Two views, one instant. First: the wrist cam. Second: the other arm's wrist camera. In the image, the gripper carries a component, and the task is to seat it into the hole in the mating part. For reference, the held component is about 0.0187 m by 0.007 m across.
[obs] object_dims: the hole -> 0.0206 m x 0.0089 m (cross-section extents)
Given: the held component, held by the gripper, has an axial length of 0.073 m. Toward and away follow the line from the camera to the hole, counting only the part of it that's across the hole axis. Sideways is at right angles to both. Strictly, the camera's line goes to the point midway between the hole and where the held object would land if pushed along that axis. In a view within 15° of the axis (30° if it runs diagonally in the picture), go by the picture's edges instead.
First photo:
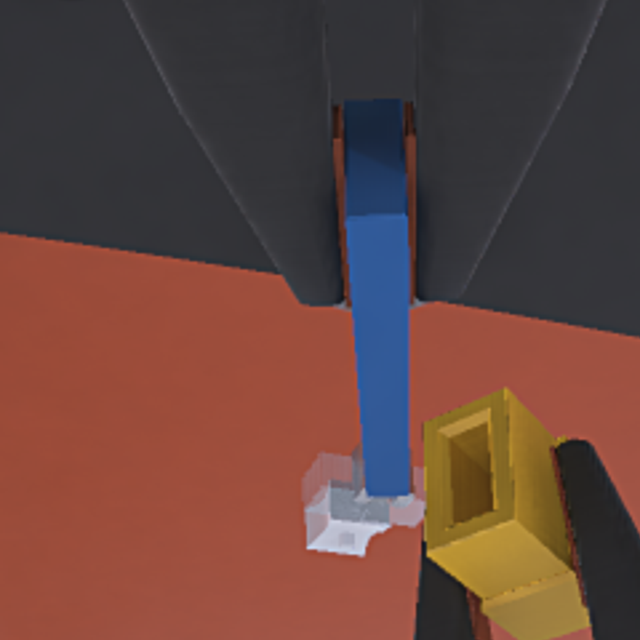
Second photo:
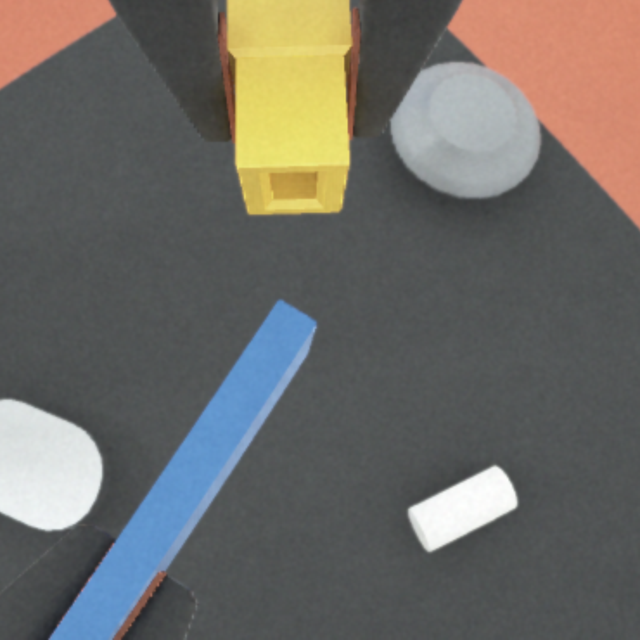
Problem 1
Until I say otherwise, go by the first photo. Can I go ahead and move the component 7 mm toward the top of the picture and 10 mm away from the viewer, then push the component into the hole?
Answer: Not yet. Swing the component's tail end 20.3° toward the bottom of the picture and 29.2° away from the viewer, pivoting on its tip. Then make that move, and push it straight in.
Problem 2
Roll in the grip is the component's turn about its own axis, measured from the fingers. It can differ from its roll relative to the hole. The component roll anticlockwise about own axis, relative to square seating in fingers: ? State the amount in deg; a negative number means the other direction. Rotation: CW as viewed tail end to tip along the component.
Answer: 0.0
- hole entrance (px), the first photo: (466, 468)
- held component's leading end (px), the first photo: (385, 447)
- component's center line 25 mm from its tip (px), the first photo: (382, 370)
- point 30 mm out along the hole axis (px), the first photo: (374, 383)
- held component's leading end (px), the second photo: (295, 326)
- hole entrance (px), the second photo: (293, 192)
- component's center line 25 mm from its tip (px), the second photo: (212, 451)
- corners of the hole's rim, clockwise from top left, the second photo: (268, 175), (318, 174), (316, 206), (272, 207)
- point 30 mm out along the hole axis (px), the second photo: (298, 350)
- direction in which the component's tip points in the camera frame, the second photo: [0.52, -0.77, 0.38]
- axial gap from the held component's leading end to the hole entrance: 27 mm
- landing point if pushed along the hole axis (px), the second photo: (290, 172)
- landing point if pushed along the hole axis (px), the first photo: (470, 520)
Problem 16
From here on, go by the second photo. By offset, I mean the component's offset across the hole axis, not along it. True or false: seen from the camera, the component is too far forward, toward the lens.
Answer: True
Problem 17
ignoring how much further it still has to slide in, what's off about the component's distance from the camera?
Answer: it's too close
